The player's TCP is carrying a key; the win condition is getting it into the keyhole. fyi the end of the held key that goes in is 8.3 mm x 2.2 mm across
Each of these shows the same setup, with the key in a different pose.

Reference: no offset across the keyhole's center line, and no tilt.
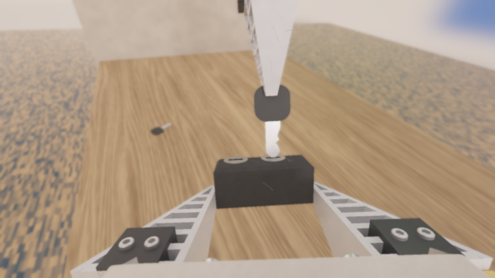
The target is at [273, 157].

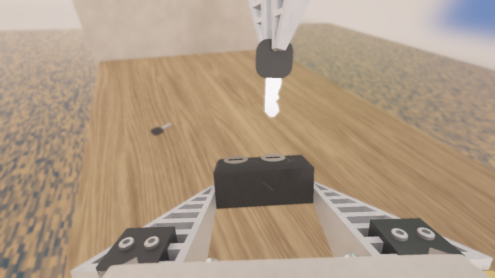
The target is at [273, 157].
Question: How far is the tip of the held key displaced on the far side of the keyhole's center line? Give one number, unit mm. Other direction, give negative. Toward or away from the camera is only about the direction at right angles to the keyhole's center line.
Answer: 2.3

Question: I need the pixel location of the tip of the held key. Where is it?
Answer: [271, 116]

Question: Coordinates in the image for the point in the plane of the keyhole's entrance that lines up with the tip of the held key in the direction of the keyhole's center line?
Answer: [272, 156]

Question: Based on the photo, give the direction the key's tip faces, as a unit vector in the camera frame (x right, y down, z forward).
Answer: [-0.02, 0.98, 0.22]

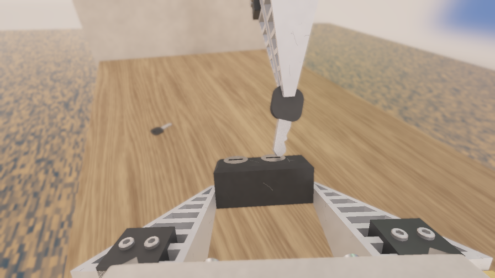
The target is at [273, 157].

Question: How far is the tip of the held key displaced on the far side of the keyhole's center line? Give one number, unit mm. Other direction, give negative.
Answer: -0.7

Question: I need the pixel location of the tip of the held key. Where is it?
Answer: [278, 155]

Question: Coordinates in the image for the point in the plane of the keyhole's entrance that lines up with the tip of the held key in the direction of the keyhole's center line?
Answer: [278, 157]

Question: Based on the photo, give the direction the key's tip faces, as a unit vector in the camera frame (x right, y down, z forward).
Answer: [-0.17, 0.98, -0.04]

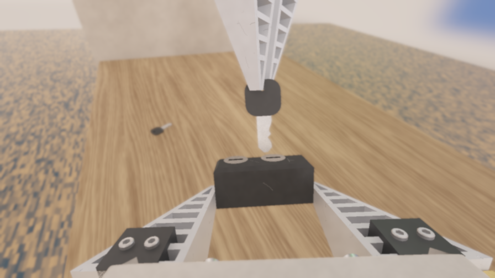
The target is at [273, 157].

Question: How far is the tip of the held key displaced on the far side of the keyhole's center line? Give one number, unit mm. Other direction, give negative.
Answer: 0.1

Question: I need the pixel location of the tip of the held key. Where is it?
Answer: [265, 151]

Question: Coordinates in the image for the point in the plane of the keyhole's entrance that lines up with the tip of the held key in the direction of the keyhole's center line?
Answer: [266, 157]

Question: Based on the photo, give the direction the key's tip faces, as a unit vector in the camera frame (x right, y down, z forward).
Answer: [0.07, 0.97, 0.22]

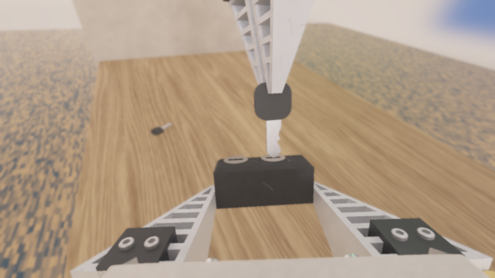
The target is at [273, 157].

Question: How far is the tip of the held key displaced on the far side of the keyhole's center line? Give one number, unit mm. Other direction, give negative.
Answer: -4.5

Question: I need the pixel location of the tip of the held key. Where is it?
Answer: [273, 156]

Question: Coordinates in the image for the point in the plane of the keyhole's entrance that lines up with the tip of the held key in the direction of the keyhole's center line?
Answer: [273, 159]

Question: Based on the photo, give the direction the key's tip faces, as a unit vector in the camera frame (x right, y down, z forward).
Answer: [0.04, 0.97, 0.24]

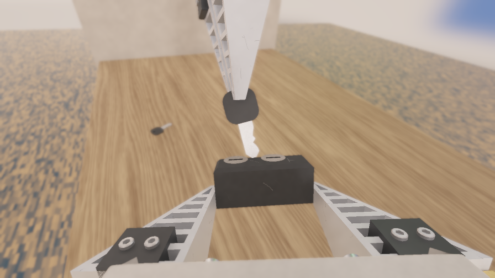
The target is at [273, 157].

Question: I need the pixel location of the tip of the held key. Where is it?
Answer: [254, 157]

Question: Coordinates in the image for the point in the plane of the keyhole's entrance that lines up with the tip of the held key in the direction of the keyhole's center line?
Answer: [254, 158]

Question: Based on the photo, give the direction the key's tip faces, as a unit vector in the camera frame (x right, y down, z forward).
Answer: [0.25, 0.97, 0.02]

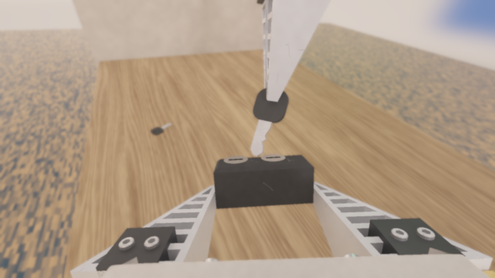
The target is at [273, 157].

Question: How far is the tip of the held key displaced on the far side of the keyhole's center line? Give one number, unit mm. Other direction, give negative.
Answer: -1.4

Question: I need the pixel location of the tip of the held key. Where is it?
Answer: [255, 155]

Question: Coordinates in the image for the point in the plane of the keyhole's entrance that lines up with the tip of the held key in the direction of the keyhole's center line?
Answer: [255, 158]

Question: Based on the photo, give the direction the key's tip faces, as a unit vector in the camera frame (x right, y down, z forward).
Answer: [-0.28, 0.96, -0.07]

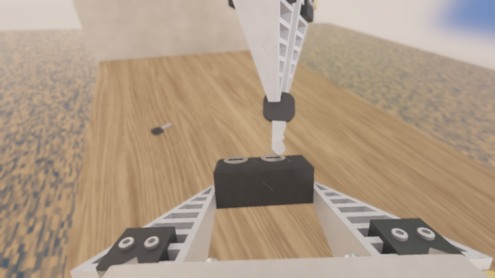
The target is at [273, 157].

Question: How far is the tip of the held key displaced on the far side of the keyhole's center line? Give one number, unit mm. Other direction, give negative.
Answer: 0.6

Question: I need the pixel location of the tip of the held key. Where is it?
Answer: [278, 155]

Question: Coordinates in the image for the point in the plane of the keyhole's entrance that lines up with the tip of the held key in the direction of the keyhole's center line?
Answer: [278, 157]

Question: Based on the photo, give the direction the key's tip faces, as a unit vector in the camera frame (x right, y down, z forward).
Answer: [-0.04, 0.96, -0.29]
